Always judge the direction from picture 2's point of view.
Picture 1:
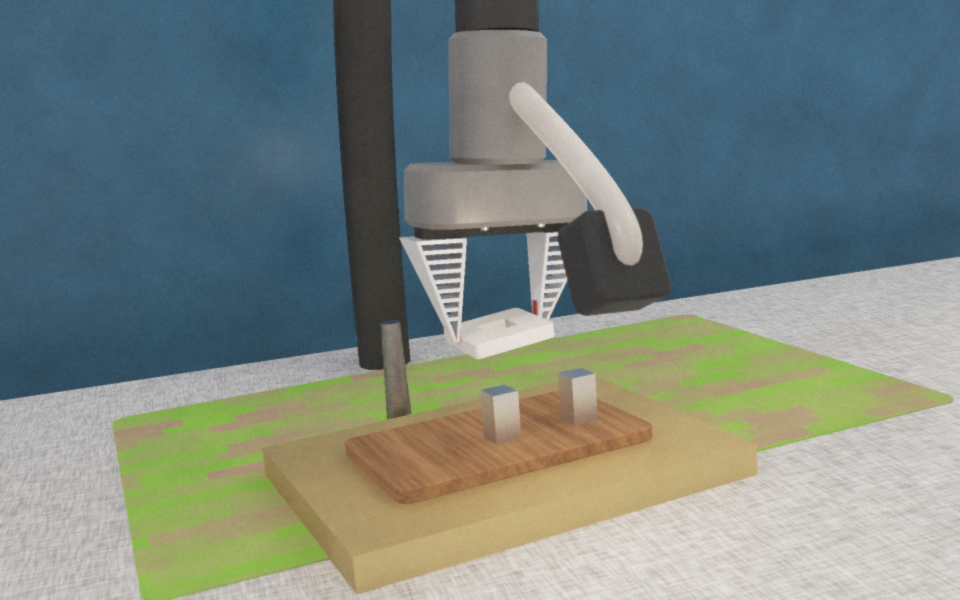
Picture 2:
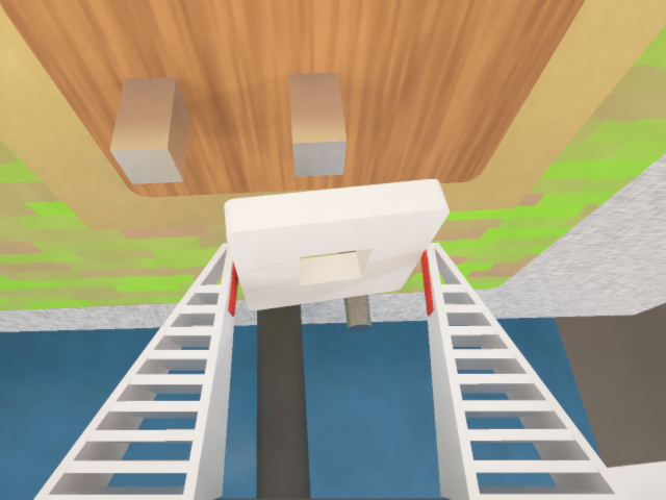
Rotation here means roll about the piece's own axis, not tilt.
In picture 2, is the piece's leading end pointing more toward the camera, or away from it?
Away
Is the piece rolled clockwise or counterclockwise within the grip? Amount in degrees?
Clockwise, 5 degrees
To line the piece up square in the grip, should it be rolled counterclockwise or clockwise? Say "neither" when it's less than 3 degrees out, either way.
Counterclockwise
